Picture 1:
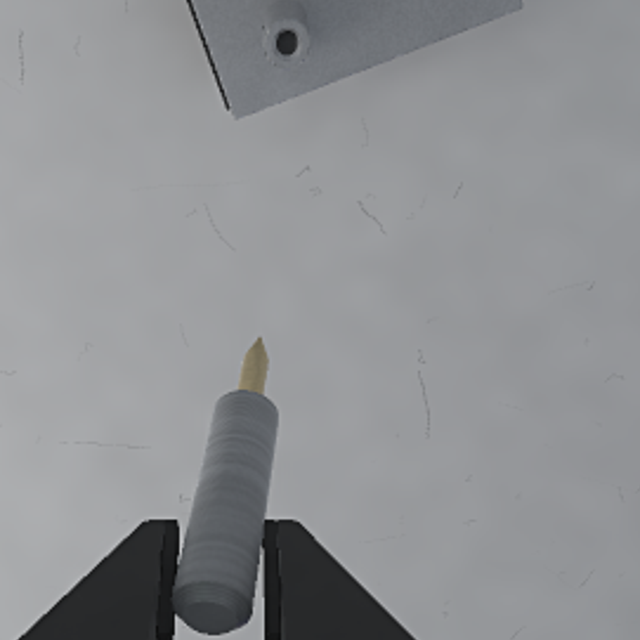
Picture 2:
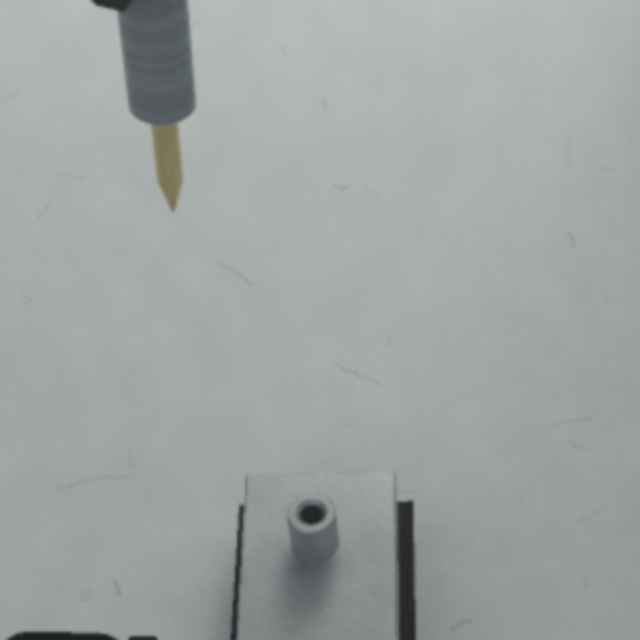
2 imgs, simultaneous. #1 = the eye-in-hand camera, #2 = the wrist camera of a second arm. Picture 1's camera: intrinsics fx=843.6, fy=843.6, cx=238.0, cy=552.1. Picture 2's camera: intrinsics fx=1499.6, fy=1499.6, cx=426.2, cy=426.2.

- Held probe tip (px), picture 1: x=260, y=338
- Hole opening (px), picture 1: x=287, y=44
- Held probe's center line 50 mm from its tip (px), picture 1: x=227, y=520
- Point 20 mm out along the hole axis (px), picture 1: x=290, y=77
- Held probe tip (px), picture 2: x=173, y=210
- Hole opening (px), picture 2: x=311, y=512
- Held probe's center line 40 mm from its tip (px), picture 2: x=154, y=27
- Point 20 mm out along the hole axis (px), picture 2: x=304, y=462
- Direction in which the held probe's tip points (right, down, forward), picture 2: [-0.05, 0.67, 0.74]
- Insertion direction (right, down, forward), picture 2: [0.01, 0.58, 0.81]
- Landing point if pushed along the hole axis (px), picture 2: x=224, y=457
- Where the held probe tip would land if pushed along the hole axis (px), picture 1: x=254, y=150
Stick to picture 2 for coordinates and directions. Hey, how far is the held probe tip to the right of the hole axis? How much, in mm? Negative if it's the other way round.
-17.6
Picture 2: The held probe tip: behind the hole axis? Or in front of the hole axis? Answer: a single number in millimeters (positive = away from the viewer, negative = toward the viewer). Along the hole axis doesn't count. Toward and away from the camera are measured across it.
19.1
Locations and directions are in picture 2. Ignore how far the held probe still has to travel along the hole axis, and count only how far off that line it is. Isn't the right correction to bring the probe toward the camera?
Yes
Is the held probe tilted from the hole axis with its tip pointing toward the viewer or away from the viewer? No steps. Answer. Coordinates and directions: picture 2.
Toward
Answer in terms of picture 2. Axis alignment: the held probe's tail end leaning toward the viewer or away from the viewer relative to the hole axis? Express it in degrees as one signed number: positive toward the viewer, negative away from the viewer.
-6
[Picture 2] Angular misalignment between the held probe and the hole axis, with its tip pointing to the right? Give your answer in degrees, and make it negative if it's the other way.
-4
